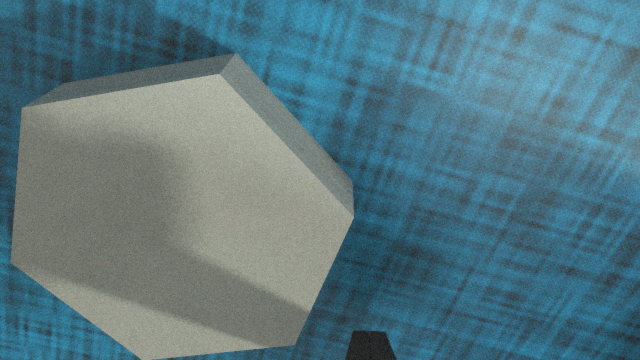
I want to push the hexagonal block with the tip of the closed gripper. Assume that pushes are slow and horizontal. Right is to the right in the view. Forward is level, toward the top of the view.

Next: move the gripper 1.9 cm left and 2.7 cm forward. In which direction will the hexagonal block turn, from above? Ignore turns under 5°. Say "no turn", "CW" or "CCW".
CCW
